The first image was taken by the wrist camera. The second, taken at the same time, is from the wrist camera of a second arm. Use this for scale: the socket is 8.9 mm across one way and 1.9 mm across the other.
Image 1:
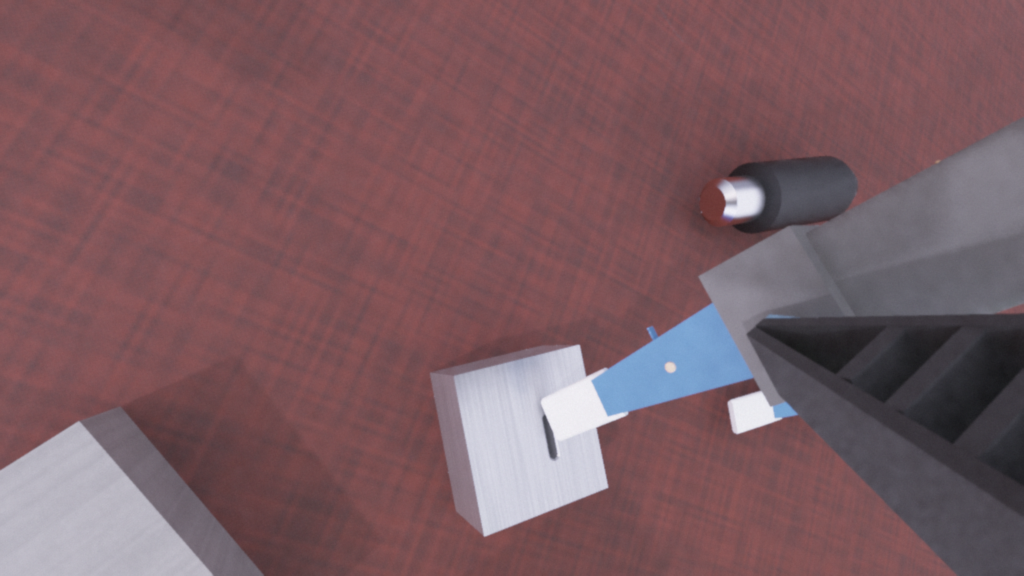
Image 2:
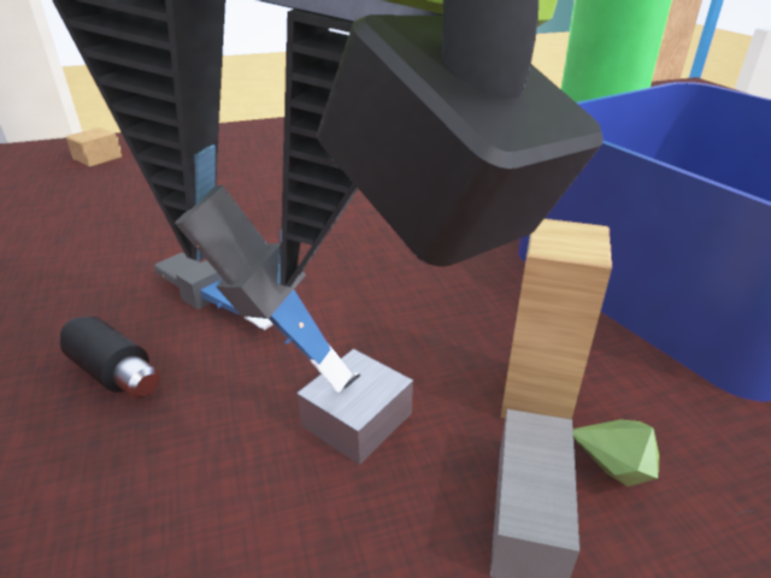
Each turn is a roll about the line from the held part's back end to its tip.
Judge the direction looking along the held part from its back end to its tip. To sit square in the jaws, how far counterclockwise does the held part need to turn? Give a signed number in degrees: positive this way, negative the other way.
17
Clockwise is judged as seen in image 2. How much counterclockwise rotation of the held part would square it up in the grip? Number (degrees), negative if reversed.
17
